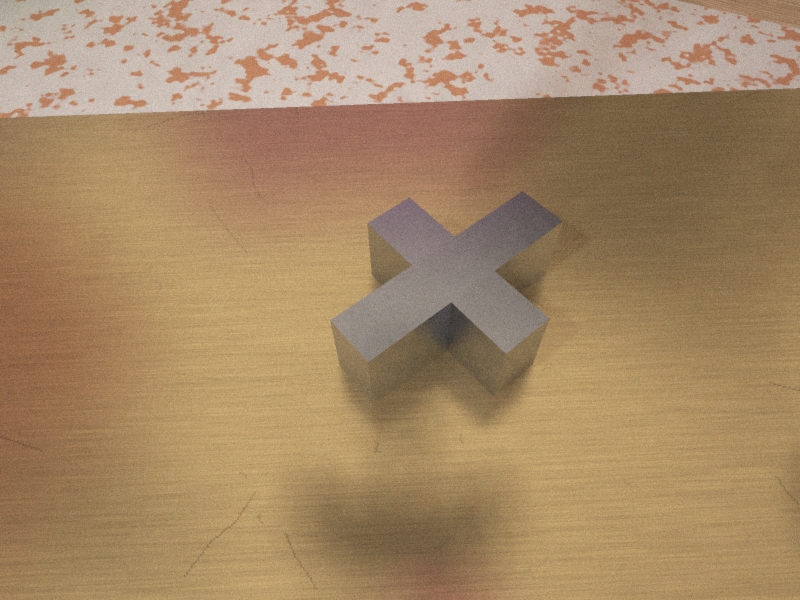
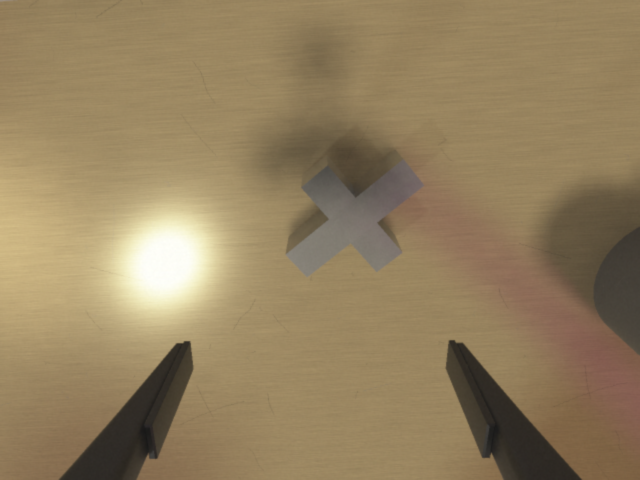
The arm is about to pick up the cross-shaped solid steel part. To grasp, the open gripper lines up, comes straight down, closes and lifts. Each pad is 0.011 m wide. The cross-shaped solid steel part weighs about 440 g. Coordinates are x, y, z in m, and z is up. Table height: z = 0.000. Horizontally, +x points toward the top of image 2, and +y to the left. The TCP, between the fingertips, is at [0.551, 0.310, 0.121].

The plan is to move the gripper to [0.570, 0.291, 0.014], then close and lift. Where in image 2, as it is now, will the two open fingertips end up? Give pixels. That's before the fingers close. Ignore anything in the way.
[273, 207] and [433, 206]

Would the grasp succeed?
Yes

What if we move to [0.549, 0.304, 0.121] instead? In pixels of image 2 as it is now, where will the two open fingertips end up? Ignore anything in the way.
[208, 360] and [461, 359]

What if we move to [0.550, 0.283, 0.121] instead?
[272, 358] and [525, 357]
